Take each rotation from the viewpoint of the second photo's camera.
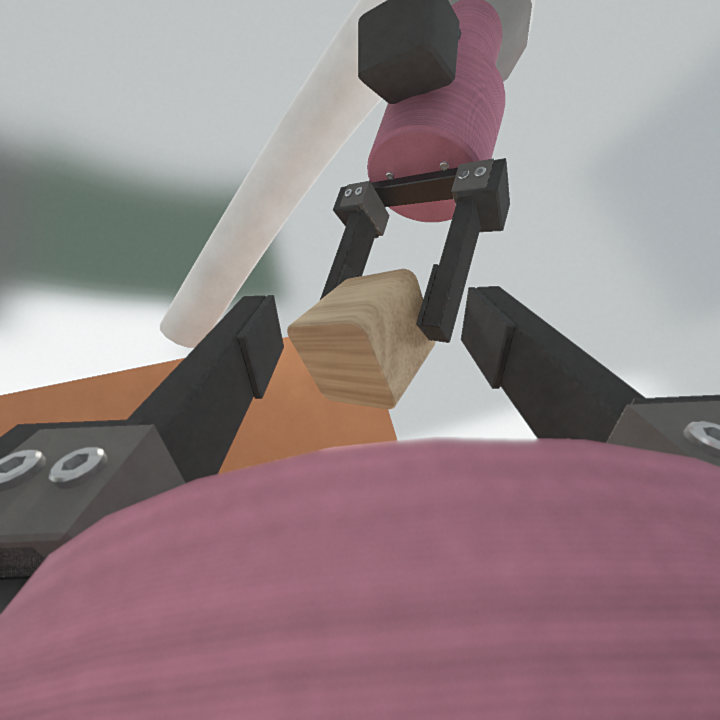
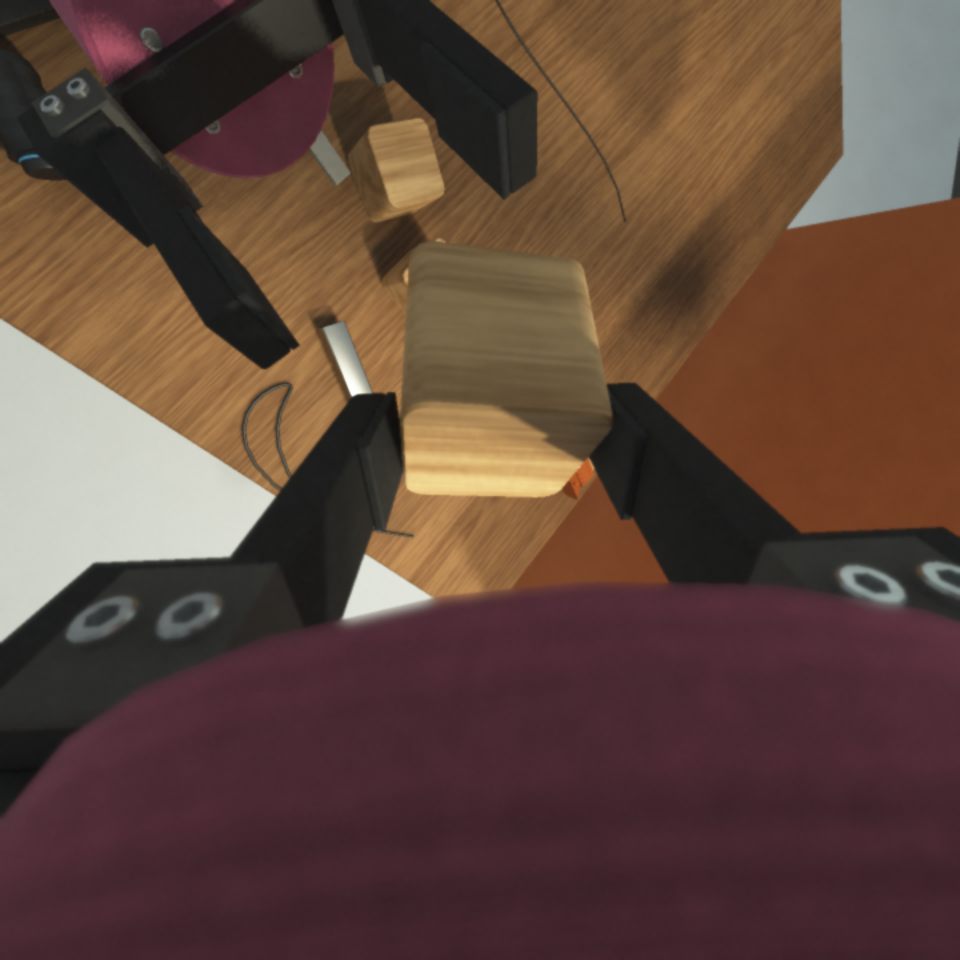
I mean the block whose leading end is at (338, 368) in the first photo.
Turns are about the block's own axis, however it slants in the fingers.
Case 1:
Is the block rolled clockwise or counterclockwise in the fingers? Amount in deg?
clockwise, 10 deg
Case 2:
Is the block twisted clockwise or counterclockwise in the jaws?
clockwise
